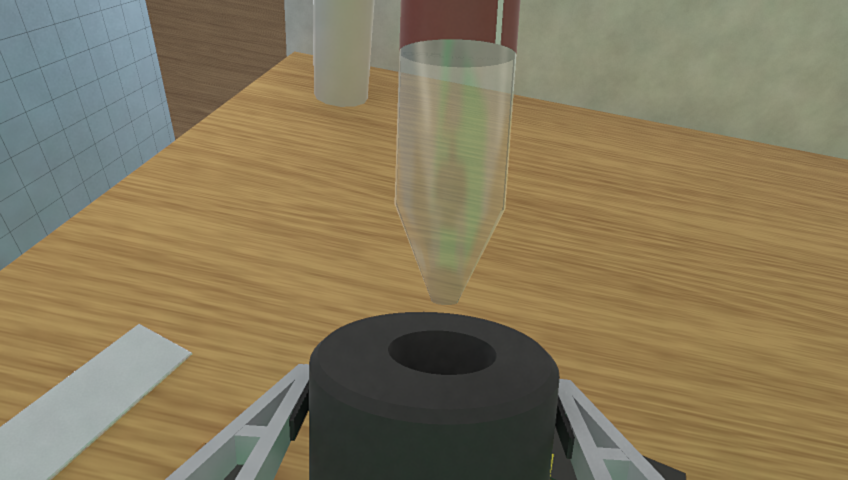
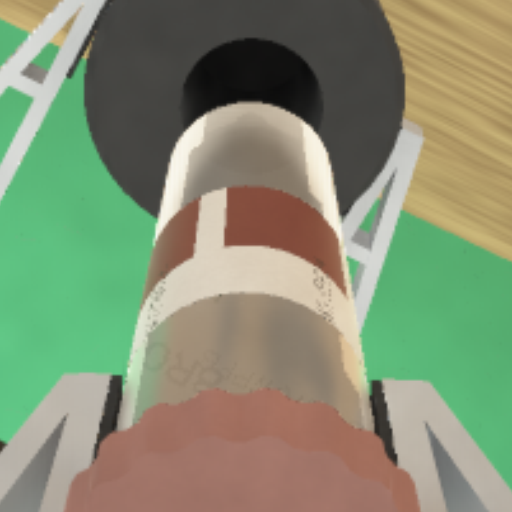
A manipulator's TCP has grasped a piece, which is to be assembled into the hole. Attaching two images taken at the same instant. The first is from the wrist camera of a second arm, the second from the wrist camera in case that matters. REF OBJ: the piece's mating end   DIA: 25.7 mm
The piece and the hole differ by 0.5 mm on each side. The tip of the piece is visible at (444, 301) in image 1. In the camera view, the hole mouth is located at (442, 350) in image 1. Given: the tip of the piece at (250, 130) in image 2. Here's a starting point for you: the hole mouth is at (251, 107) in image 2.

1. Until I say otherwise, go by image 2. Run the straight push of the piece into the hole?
Yes. It's lined up and straight, so slide it straight in.
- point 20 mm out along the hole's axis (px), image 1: (446, 271)
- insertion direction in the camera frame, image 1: [-0.04, 0.99, 0.17]
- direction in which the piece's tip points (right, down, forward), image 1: [-0.04, 0.99, 0.17]
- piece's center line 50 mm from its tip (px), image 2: (248, 256)
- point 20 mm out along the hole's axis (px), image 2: (250, 144)
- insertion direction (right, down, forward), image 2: [0.02, -0.23, 0.97]
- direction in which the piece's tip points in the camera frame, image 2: [0.02, -0.23, 0.97]
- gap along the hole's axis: 12.6 mm
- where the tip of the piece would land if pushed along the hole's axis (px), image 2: (251, 107)
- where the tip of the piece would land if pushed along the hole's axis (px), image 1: (442, 350)
